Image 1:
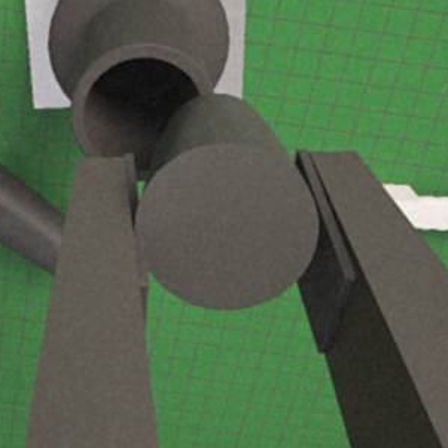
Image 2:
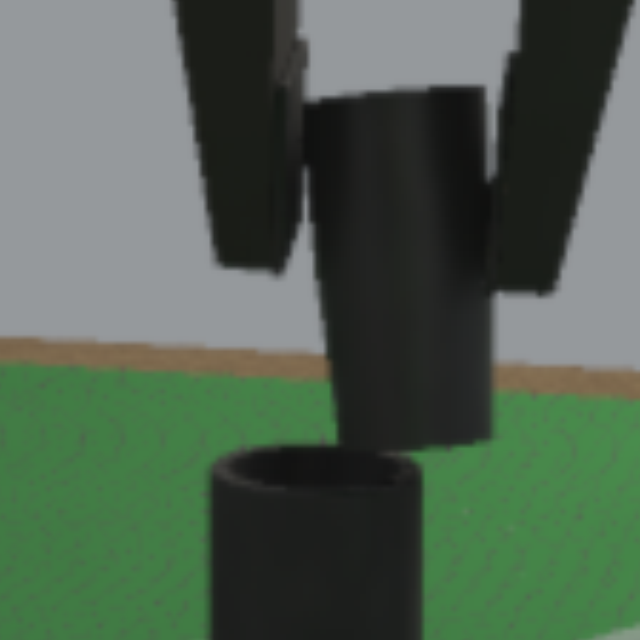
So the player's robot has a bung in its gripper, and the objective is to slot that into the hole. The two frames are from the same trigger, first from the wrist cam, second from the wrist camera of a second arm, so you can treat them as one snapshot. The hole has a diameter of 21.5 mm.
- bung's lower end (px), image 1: (215, 144)
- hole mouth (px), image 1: (143, 116)
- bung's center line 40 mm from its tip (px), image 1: (224, 227)
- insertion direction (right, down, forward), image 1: [0.06, -0.43, 0.90]
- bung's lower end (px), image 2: (415, 442)
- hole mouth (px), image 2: (314, 466)
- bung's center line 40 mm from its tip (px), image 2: (391, 104)
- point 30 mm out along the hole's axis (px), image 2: (314, 222)
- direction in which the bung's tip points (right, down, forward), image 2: [0.08, 1.00, 0.05]
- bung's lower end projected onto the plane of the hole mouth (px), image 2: (415, 477)
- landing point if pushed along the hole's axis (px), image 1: (213, 135)

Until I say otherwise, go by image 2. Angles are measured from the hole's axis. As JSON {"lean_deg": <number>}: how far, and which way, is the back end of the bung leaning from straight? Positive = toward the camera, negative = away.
{"lean_deg": -7.6}

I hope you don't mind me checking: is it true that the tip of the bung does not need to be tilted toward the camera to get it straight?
Yes

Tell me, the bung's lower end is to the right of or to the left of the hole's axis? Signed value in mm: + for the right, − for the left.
12

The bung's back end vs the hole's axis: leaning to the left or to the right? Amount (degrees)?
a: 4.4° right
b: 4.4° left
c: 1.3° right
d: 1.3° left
b

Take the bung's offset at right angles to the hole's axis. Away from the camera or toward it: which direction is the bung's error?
Toward the camera.

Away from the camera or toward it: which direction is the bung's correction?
Away from the camera.
